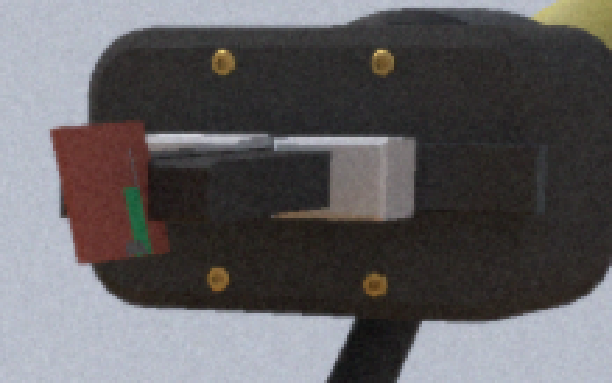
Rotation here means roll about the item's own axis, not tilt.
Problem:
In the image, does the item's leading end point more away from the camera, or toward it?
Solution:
Toward
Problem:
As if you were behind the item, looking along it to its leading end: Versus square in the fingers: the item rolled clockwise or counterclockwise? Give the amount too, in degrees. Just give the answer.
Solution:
14° clockwise
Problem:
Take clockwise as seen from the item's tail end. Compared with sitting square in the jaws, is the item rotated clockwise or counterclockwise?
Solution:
Clockwise
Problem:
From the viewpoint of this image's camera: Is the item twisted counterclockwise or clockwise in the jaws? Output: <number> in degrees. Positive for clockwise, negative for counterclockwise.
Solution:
-14
